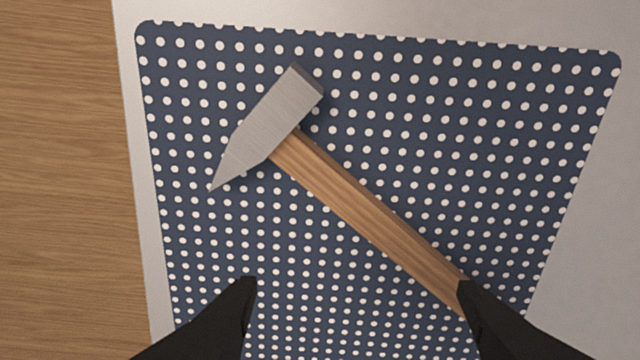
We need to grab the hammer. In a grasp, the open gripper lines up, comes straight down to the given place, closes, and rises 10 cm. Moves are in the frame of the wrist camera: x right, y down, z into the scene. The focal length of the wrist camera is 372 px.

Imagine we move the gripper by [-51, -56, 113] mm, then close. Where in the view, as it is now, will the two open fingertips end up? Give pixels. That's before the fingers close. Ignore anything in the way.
[208, 150] and [315, 152]

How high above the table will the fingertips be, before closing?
14 mm

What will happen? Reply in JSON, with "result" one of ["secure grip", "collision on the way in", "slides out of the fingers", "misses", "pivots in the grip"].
{"result": "collision on the way in"}
